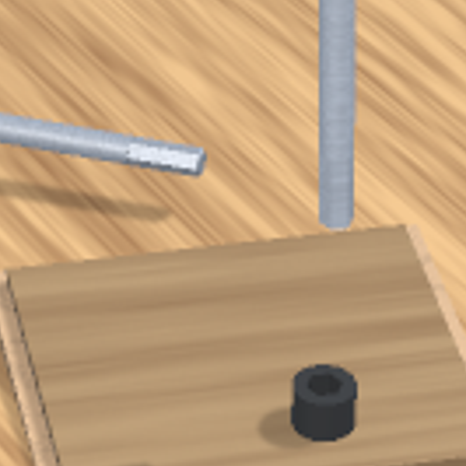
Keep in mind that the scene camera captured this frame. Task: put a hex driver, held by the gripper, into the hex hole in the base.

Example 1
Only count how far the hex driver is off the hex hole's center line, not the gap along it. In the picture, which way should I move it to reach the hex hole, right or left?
left

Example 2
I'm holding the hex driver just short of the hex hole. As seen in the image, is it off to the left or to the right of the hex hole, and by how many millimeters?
To the right, 1 mm

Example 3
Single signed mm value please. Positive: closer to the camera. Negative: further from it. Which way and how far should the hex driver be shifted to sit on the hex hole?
-2
